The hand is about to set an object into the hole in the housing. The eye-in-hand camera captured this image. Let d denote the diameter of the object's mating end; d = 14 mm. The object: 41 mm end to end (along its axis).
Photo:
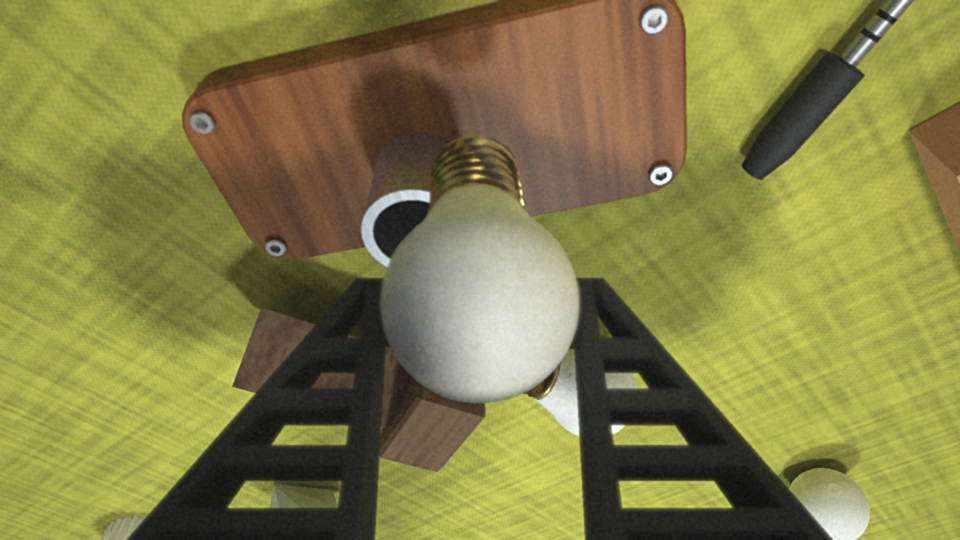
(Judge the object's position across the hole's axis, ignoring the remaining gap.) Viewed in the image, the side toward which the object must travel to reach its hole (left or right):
Left
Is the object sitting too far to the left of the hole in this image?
No
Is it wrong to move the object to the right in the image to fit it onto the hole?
Yes
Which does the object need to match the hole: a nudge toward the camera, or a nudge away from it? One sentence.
It needs a nudge away from the camera.
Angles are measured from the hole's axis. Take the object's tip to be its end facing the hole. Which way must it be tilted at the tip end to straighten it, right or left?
right
